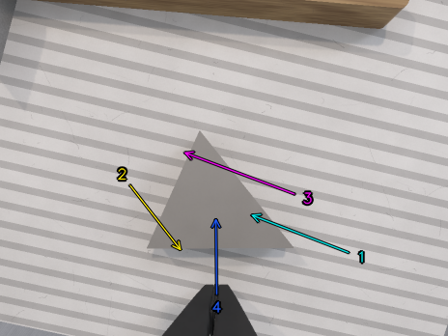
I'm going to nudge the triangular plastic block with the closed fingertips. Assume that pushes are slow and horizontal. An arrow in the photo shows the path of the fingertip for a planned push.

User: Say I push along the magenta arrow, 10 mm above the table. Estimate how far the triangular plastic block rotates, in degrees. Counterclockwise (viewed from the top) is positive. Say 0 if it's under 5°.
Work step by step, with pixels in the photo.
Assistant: The push goes from [294, 194] to [185, 152].
In the photo, it goes mostly left.
The center of mass is at [214, 208].
The push's line passes above the center of mass.
Pushing left, above the center of mass, turns it counterclockwise.
Answer: 24
